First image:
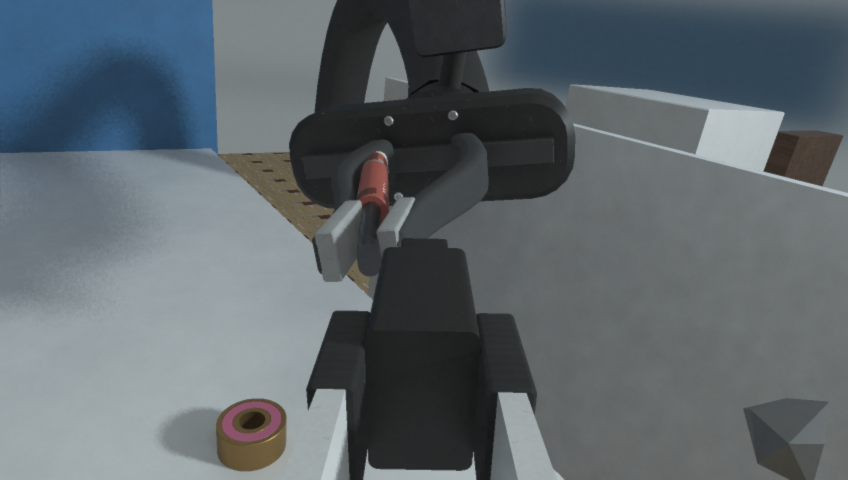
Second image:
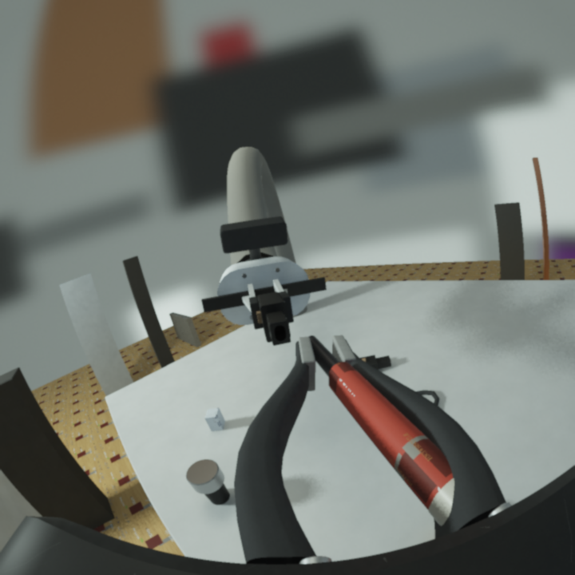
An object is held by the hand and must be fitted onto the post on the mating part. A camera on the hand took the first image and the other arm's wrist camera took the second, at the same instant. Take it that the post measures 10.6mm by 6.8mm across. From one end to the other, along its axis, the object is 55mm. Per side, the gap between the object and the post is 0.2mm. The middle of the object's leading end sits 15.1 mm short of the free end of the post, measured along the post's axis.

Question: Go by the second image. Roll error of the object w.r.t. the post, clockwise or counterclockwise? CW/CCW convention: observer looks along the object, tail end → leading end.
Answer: clockwise
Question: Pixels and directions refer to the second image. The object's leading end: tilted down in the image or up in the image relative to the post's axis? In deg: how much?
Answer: 0 degrees
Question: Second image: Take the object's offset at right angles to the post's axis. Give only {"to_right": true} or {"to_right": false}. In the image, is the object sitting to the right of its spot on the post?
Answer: {"to_right": false}
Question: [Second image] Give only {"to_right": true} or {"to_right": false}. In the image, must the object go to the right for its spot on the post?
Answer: {"to_right": true}
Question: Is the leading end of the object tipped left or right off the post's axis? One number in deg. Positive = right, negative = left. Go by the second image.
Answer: -5
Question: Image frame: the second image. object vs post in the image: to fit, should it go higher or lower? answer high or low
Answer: low
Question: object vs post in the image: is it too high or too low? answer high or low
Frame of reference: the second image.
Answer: high
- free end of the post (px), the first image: [368, 260]
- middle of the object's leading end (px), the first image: [424, 265]
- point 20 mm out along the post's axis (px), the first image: [366, 291]
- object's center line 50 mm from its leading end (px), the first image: [421, 386]
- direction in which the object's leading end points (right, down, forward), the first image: [0.01, -0.37, 0.93]
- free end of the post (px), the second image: [311, 343]
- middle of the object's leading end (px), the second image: [280, 333]
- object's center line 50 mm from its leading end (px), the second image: [271, 311]
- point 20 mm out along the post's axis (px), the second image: [301, 332]
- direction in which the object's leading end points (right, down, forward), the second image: [0.18, 0.19, -0.97]
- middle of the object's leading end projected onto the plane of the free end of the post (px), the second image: [286, 342]
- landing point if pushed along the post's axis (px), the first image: [420, 244]
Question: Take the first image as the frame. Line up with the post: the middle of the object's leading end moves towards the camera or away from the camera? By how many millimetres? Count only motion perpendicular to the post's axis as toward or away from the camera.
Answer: away, 4 mm
